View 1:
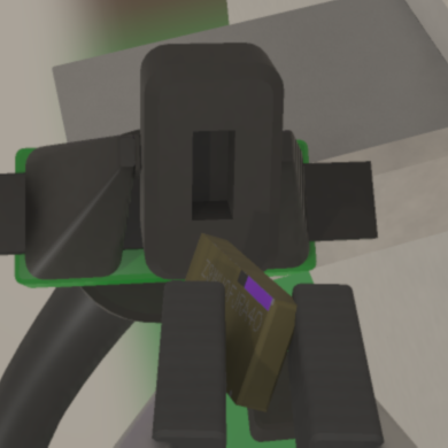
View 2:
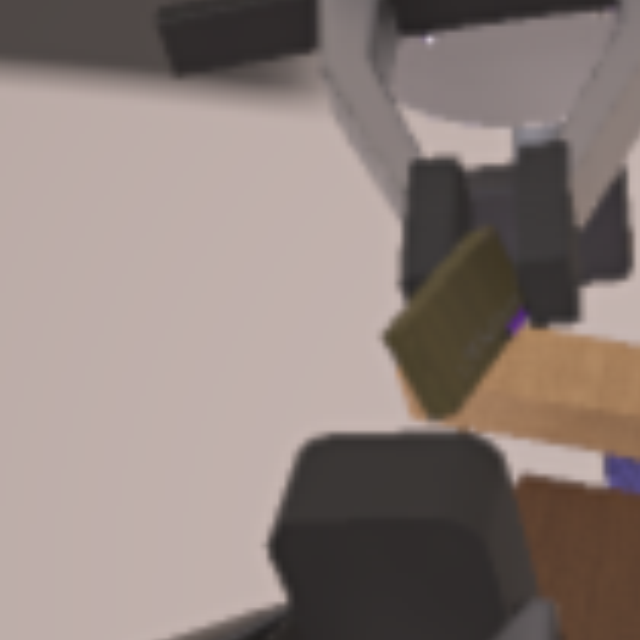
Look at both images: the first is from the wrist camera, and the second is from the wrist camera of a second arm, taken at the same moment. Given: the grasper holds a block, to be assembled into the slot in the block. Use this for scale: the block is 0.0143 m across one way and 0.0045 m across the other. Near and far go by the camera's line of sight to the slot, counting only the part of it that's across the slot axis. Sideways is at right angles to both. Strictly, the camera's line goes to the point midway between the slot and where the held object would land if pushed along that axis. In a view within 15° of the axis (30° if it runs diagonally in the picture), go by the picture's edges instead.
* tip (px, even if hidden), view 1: (198, 278)
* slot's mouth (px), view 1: (213, 175)
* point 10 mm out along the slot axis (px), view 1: (220, 199)
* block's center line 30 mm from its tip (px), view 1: (265, 350)
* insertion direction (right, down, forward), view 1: [-0.13, -0.26, 0.96]
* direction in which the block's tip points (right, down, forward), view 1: [-0.31, -0.08, 0.95]
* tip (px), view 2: (416, 378)
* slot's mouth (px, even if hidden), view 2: (431, 549)
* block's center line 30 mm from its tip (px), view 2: (498, 275)
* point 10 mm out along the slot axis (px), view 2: (445, 491)
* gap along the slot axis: 24.5 mm
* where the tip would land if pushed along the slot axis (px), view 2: (377, 511)
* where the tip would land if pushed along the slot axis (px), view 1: (183, 211)
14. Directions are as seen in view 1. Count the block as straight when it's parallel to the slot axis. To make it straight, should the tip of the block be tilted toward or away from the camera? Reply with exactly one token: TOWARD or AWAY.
TOWARD
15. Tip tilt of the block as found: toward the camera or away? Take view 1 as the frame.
As found, the tip is tilted 7.2° away from the camera.
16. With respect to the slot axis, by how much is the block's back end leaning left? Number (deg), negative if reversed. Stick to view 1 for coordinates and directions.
-12.8
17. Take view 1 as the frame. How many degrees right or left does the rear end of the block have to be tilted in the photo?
12.8° left.
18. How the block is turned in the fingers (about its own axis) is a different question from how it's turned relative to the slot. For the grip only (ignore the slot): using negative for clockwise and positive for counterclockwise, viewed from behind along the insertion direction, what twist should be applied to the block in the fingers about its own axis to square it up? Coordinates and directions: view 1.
19.0°
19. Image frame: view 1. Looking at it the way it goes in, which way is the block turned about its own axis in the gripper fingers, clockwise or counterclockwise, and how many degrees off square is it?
19.0° clockwise
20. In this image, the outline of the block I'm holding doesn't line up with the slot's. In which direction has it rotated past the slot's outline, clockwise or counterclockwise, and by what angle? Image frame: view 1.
Clockwise, 21.8°.
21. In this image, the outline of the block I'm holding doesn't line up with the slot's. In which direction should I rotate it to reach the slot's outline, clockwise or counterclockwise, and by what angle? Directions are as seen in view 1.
Counterclockwise, 21.8°.
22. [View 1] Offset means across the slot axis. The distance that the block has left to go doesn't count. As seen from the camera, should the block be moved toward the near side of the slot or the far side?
near
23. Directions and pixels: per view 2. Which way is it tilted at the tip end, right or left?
left
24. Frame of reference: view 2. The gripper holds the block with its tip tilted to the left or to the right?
The tip is tilted to the left.
